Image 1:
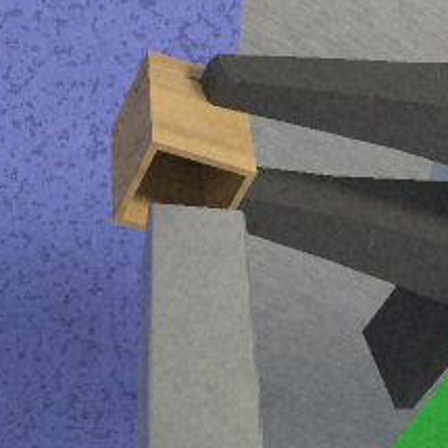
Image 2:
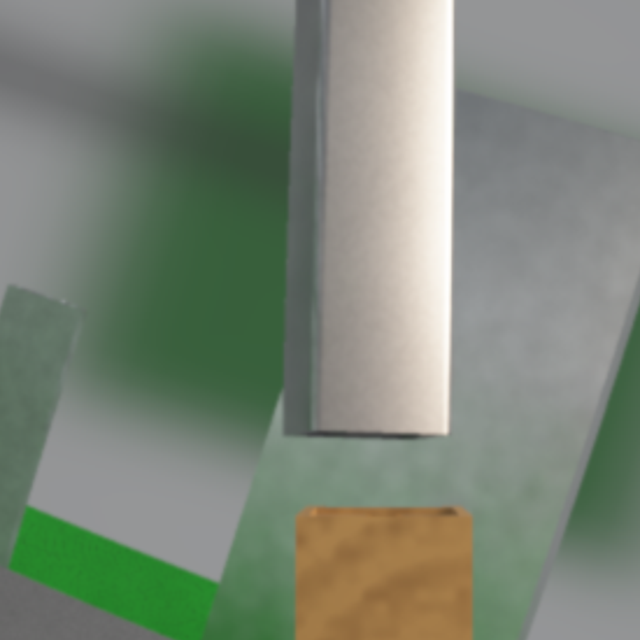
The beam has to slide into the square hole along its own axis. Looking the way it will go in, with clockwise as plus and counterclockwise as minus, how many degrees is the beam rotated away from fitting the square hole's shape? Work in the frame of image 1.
-16°
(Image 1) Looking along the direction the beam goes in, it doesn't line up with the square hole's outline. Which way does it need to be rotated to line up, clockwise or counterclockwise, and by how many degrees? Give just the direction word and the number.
clockwise 16
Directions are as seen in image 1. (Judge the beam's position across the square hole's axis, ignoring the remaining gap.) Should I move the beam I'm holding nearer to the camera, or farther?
I should move it nearer.
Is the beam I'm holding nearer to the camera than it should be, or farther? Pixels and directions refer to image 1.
It's farther than it should be.
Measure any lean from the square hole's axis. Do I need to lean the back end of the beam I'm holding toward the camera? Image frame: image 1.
No.
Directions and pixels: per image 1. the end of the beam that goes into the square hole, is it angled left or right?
right
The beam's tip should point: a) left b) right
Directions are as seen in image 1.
a
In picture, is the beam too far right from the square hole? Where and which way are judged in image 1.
Yes
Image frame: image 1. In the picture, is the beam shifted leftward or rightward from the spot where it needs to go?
It's shifted rightward.
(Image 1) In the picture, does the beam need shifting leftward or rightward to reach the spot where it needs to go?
It needs shifting leftward.
